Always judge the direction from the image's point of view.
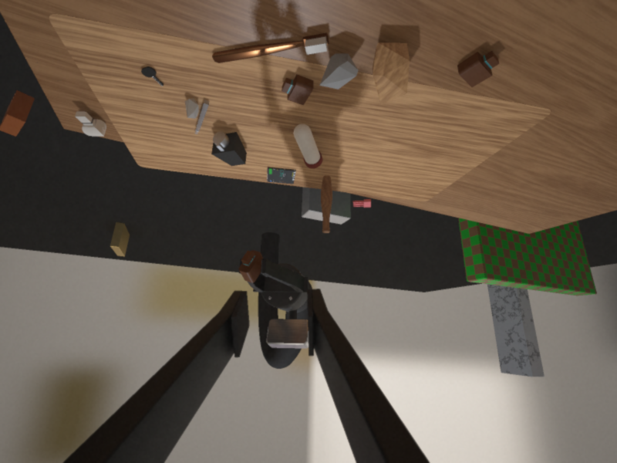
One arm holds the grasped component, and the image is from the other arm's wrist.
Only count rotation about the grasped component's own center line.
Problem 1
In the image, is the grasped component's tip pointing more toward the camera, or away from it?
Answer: toward

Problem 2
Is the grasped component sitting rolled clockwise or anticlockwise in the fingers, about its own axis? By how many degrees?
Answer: clockwise, 18.6 degrees
